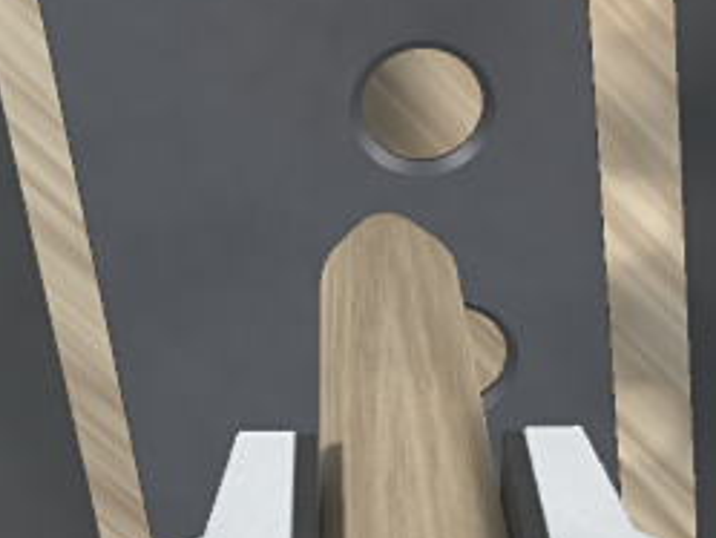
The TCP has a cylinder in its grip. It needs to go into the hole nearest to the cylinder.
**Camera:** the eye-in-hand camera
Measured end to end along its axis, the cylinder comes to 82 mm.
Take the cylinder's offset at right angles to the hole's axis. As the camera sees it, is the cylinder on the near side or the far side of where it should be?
the far side

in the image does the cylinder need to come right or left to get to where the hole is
right
